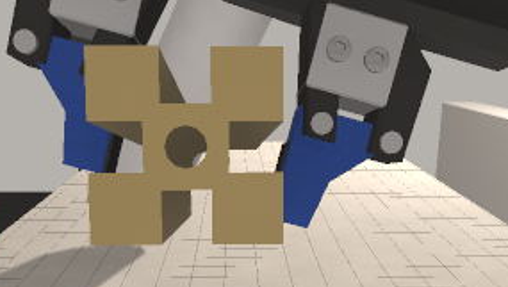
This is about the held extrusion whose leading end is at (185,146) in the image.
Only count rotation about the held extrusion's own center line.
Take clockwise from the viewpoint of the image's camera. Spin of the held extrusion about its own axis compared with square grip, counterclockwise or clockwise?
Counterclockwise
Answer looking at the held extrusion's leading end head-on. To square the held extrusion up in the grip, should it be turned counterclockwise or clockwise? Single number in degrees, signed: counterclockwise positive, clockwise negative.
-15.1
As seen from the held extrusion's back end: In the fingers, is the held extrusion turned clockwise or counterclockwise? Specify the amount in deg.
15.1° clockwise
